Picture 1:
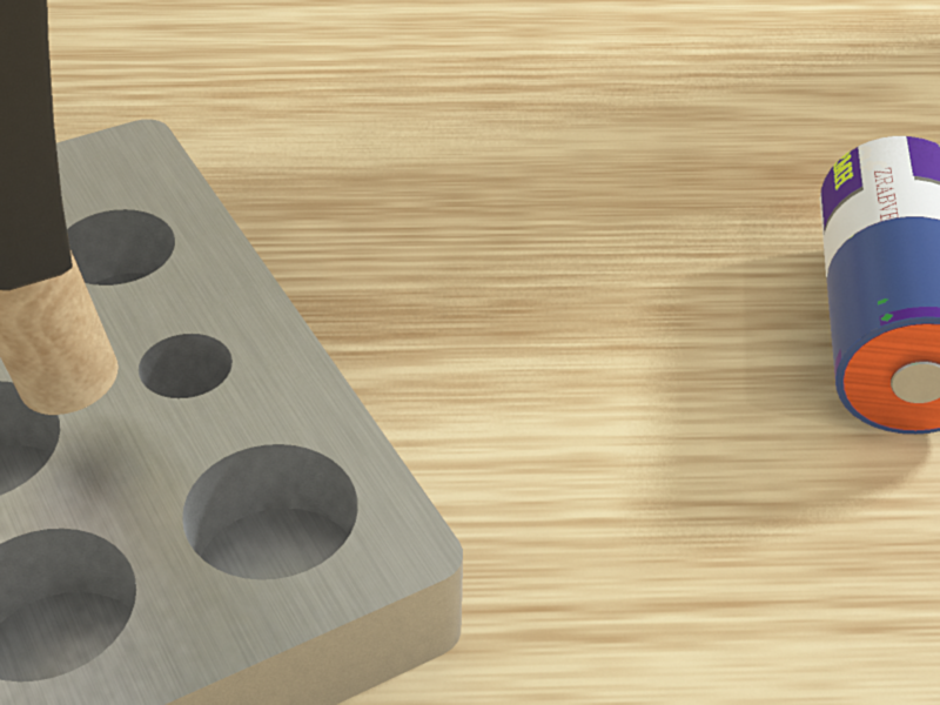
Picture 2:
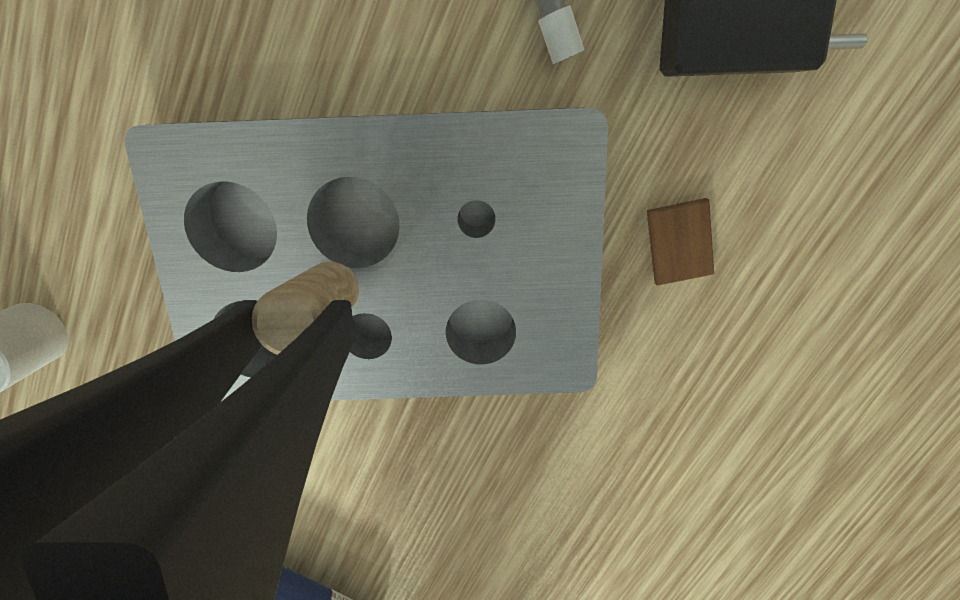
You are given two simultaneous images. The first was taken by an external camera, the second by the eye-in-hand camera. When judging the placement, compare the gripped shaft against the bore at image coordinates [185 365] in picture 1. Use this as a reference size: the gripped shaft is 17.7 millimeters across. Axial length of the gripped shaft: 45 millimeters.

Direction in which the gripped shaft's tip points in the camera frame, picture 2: [-0.02, -0.22, 0.98]
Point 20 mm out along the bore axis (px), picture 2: [354, 362]
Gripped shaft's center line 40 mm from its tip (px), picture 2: [292, 319]

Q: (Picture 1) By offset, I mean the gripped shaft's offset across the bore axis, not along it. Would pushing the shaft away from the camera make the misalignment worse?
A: No

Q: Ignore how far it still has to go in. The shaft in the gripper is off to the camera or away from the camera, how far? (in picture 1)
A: To the camera, 10.6 mm.
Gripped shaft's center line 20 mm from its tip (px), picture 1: [35, 305]

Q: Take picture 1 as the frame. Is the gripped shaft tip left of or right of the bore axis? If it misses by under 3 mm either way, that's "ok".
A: Left

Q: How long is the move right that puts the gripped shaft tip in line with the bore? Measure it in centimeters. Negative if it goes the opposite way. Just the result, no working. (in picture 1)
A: 2.07
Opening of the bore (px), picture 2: [366, 336]
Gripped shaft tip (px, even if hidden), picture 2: [332, 287]
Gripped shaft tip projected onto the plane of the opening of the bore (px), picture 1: [83, 426]
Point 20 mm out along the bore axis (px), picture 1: [172, 287]
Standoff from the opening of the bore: 1.11 cm
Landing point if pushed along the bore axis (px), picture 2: [341, 277]
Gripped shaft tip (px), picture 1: [72, 384]

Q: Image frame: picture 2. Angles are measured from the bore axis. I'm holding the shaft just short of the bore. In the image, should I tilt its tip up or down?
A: Up
